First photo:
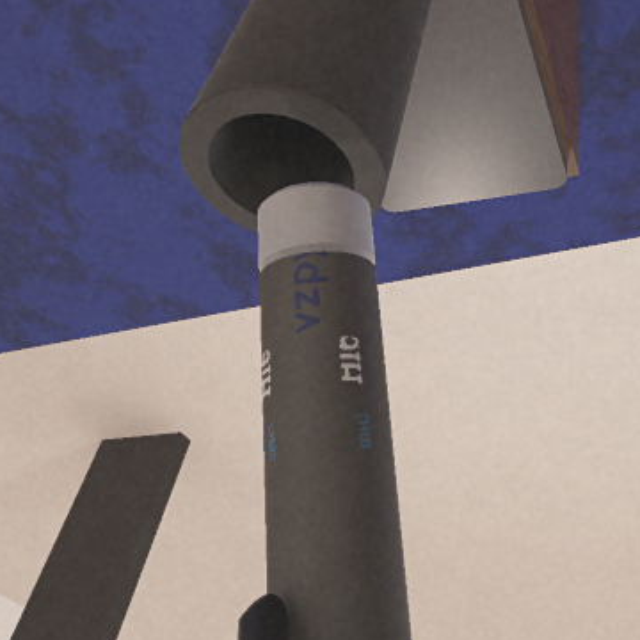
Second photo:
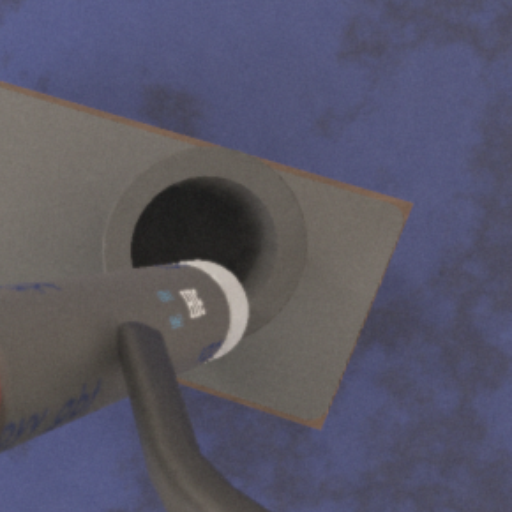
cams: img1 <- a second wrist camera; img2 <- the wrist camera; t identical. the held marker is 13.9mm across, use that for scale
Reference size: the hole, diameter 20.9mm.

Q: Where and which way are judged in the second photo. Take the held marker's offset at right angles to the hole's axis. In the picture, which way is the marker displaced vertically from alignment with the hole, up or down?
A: Down
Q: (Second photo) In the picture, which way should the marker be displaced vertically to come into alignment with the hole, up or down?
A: Up
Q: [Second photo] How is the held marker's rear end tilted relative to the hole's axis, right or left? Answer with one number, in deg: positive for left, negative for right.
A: 23
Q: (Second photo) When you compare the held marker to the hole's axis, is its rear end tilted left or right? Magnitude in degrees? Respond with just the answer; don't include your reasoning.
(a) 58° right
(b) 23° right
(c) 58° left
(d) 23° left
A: d
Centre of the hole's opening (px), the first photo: (281, 173)
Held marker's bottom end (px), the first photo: (314, 204)
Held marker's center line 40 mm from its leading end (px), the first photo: (335, 554)
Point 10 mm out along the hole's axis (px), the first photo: (260, 225)
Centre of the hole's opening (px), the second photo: (203, 248)
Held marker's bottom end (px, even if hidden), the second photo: (199, 310)
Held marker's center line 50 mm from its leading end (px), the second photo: (28, 358)
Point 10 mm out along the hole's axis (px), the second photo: (210, 250)
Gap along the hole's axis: 0.92 cm
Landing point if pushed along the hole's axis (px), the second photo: (192, 305)
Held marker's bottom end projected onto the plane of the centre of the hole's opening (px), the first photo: (330, 155)
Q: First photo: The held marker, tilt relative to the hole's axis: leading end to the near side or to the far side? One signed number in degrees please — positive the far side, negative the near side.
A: -13
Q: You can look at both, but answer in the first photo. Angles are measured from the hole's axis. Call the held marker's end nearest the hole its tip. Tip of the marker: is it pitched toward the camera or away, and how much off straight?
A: Toward, 13°
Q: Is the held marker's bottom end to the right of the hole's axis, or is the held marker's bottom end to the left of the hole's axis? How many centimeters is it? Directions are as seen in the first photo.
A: Right, 0.54 cm
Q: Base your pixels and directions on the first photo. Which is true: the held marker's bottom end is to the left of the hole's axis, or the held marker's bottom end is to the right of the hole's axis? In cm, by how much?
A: Right, 0.54 cm
